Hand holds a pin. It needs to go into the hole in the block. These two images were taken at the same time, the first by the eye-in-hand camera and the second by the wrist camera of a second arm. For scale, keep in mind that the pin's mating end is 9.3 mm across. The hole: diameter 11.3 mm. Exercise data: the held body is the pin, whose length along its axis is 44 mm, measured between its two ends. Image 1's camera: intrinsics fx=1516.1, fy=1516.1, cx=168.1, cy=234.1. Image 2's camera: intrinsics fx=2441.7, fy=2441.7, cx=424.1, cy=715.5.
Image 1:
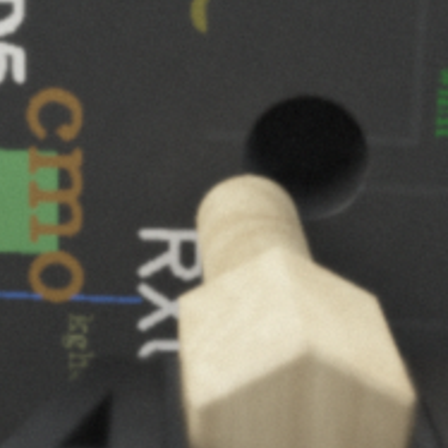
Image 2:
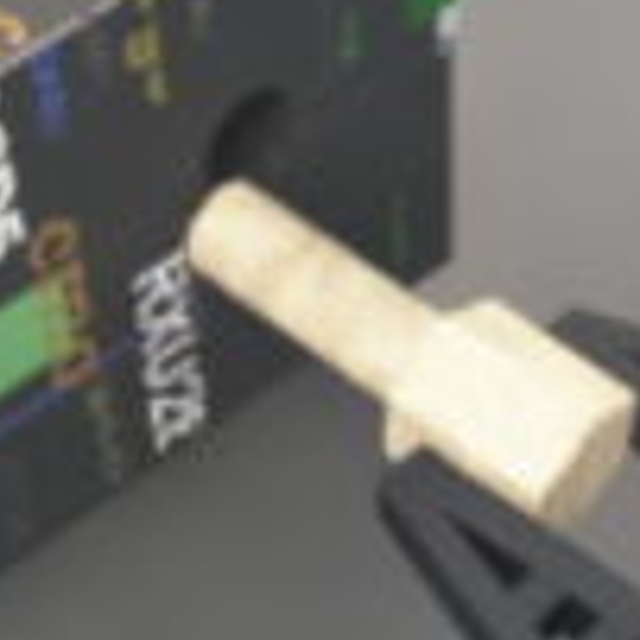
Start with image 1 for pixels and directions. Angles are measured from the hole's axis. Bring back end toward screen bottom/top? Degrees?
Toward screen top, 5°
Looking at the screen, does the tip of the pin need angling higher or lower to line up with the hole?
Lower
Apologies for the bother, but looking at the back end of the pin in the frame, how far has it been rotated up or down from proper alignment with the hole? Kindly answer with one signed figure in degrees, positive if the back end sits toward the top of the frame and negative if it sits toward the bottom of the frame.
-5°
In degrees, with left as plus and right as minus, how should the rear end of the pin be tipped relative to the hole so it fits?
+7°
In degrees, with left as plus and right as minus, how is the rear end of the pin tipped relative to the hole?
-7°
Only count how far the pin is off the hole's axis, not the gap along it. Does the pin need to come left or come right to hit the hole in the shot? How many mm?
Right, 5 mm
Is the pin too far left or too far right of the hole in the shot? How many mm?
Left, 5 mm
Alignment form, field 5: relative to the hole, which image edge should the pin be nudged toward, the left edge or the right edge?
Right edge
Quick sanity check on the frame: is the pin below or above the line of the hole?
Below
